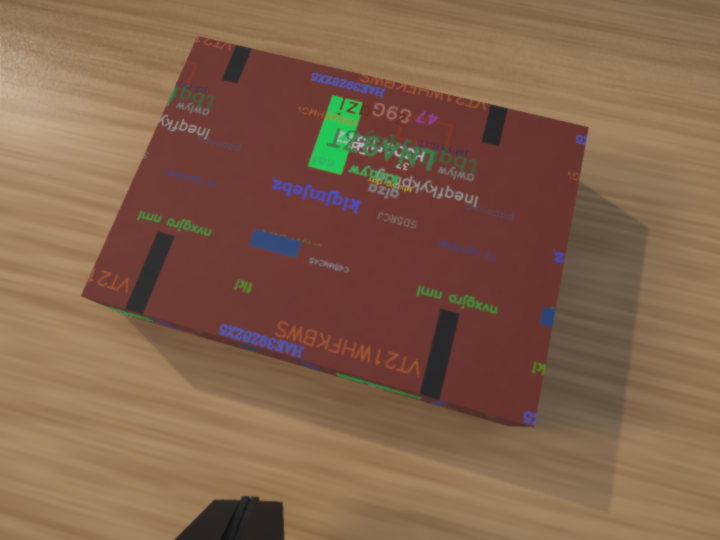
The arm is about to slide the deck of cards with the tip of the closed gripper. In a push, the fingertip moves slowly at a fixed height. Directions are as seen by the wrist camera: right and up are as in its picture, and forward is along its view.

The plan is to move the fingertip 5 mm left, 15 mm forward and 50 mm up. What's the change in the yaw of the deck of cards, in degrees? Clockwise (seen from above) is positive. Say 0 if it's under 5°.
20
